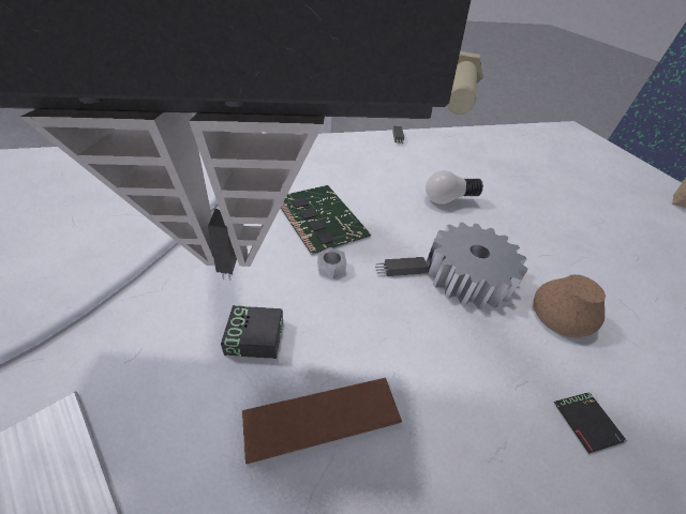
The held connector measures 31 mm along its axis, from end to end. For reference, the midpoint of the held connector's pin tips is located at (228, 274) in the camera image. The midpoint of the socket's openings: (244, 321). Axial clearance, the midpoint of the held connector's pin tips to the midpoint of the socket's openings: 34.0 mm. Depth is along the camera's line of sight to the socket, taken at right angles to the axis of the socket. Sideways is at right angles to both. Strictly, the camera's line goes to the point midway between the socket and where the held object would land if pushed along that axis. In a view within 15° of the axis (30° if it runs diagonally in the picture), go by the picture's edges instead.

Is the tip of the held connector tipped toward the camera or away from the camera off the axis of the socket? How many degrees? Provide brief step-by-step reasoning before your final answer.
If it were straight, the held connector would be seen about 44° from end-on
It's seen about 38° from end-on
Its rear end leans 44 - 38 = 6° toward the camera, so its tip points away from the camera
Answer: Away, 6°
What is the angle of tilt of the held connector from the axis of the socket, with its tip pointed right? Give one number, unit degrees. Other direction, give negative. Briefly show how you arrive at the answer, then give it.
Tip at (228, 274)
30 mm back along its center line: (221, 220)
If it were straight, that would be at (215, 215)
The difference has a component of 4.4 px right
At about 3.09 px/mm, that's 4.4 / 3.09 = 1.4 mm
Its rear end leans asin(1.4 / 30) = 3° that way, so its tip points left
Answer: -3
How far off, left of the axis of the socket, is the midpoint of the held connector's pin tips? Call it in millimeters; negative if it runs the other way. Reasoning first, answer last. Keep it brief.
Tip at (228, 274), socket at (244, 321)
Gap along the axis ≈ 34.0 mm
Pushed straight in, it lands at (239, 322)
Its miss has a component of 5.3 px left
Scale that way ≈ 2.21 px/mm
Offset = 5.3 / 2.21 = 2.4 mm
Answer: +2.4
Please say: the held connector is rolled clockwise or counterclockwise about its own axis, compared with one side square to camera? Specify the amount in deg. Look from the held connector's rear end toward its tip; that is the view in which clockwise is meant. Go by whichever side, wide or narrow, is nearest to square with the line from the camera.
Clockwise, 20°
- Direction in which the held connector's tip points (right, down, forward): [-0.17, 0.64, 0.75]
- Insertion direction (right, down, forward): [-0.09, 0.71, 0.70]
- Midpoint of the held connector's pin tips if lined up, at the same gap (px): (234, 273)
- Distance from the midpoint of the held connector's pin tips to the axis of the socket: 2.4 mm
